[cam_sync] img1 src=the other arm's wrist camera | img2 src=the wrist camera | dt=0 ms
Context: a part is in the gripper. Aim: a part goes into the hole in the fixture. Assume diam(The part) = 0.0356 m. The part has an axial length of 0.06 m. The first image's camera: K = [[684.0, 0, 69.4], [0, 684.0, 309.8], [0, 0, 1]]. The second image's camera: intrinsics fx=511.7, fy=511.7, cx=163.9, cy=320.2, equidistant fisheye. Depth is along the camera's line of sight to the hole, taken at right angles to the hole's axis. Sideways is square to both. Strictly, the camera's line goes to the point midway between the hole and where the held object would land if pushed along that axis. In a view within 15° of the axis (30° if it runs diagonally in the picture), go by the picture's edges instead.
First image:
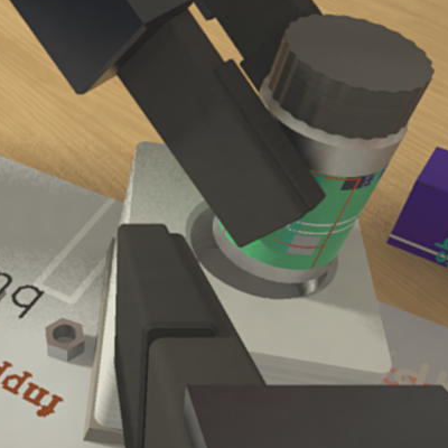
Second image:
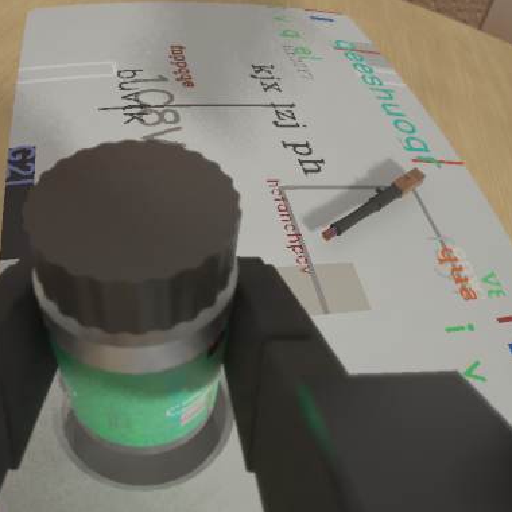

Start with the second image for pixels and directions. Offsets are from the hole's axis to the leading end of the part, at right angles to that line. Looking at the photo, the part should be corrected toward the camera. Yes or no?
Yes

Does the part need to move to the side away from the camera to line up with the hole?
No
